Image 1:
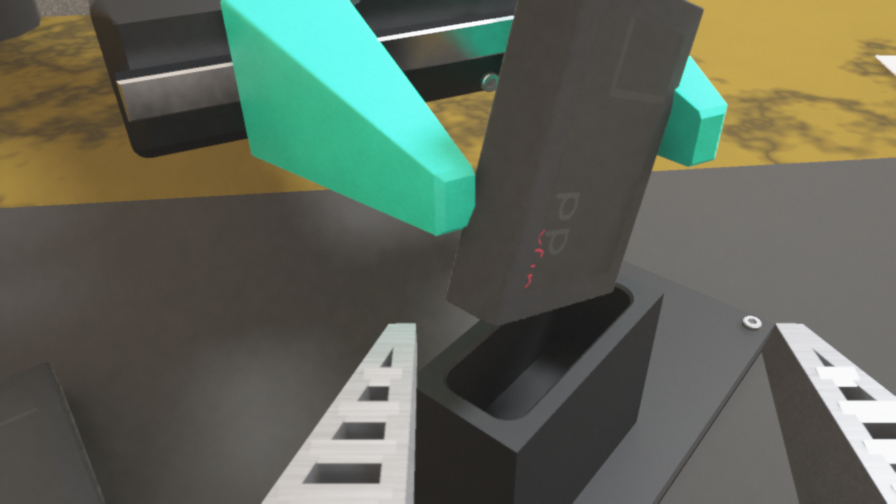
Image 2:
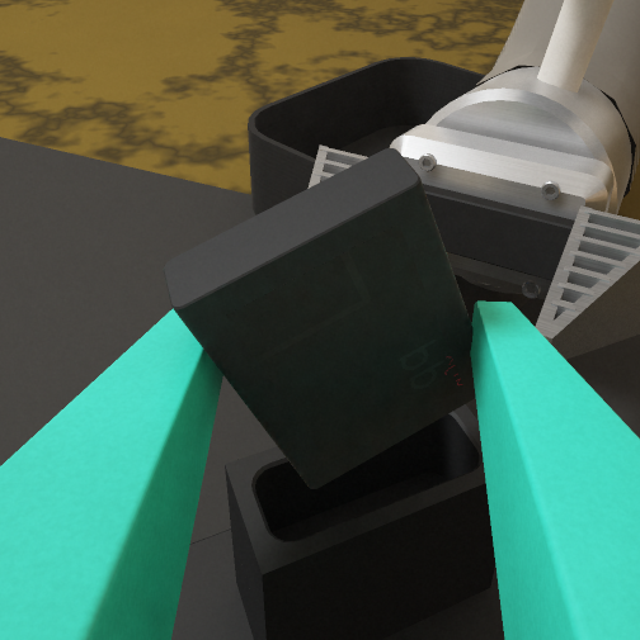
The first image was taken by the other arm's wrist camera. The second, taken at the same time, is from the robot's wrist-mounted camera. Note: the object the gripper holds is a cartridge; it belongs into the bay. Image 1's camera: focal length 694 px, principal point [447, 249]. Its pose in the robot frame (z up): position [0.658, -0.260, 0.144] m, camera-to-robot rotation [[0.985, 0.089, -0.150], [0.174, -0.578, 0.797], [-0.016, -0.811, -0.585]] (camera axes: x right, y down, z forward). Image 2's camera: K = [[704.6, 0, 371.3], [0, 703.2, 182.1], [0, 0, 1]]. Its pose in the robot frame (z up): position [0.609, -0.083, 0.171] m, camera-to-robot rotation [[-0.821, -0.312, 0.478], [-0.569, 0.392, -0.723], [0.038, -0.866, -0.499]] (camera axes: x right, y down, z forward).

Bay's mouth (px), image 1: [544, 333]
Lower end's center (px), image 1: [536, 294]
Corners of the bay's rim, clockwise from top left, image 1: [436, 379], [569, 263], [638, 294], [511, 425]
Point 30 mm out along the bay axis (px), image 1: [556, 199]
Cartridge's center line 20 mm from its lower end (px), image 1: [567, 186]
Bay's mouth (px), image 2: [370, 467]
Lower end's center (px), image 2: [393, 416]
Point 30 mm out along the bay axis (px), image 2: [376, 353]
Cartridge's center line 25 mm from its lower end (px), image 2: [351, 337]
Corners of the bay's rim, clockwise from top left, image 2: [249, 472], [446, 403], [488, 462], [276, 546]
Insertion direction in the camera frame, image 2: [-0.04, 0.87, 0.50]
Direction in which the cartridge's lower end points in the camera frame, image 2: [0.30, 0.73, 0.61]
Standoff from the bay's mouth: 12.4 mm
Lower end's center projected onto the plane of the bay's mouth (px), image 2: [389, 460]
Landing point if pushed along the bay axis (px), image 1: [532, 346]
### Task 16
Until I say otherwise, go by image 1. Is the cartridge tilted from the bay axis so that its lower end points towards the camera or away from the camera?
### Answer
Towards
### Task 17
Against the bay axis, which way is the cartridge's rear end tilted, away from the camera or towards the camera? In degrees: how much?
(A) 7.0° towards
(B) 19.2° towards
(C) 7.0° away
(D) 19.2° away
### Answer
D
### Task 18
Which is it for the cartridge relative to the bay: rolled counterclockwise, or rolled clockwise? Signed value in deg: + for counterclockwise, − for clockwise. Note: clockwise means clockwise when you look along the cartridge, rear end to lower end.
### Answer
-3.8
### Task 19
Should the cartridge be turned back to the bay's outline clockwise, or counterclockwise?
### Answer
counterclockwise
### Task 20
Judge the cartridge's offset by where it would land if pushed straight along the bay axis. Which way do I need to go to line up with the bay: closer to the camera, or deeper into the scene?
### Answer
Deeper into the scene.
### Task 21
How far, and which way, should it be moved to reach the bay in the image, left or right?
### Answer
2.1 mm right
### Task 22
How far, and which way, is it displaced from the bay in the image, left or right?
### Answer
2.1 mm left
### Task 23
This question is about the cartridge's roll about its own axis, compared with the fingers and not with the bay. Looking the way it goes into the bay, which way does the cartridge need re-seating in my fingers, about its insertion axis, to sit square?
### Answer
Clockwise
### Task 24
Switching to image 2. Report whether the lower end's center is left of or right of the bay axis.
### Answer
Right
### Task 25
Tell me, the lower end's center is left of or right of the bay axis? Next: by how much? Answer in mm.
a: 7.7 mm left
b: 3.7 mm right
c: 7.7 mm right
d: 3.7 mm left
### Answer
b
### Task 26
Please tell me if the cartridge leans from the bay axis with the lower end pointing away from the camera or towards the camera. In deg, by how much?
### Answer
Away, 11.4°
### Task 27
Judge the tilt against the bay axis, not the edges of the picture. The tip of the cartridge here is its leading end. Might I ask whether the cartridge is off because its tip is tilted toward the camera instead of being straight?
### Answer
No
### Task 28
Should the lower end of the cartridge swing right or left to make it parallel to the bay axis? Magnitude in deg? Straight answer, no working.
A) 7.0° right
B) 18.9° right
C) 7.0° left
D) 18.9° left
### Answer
D
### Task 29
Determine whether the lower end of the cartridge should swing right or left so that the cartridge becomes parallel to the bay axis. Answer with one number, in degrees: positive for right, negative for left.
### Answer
-18.9
